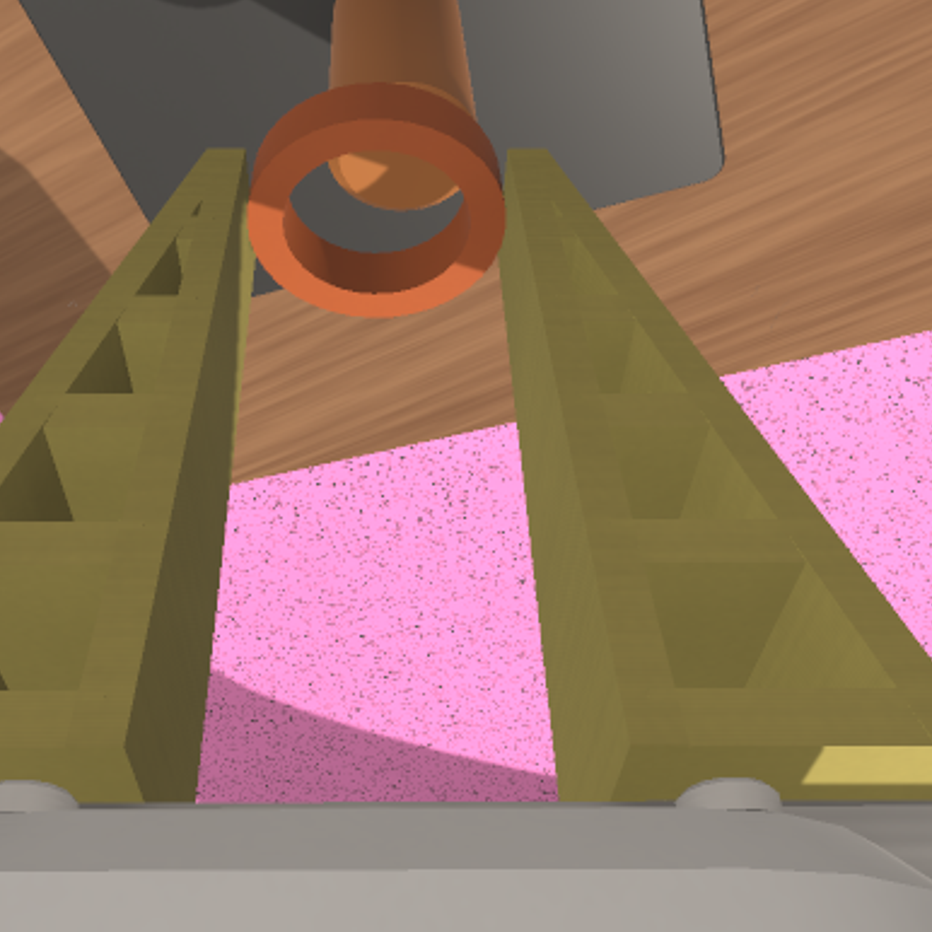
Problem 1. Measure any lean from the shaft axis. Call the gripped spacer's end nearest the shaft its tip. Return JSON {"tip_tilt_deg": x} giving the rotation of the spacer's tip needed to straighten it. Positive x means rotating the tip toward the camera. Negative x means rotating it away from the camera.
{"tip_tilt_deg": -2}

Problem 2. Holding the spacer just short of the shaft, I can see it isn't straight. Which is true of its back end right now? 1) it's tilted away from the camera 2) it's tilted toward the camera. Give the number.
1

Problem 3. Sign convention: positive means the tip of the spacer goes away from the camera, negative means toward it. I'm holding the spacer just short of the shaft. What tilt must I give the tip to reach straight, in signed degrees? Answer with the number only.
2

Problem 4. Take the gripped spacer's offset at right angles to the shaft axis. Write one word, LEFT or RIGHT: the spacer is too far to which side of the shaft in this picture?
LEFT

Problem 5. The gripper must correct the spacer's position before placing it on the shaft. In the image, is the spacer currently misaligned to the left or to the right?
To the left

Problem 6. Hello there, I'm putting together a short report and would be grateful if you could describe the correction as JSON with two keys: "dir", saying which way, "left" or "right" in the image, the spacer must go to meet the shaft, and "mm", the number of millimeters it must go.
{"dir": "right", "mm": 3.2}
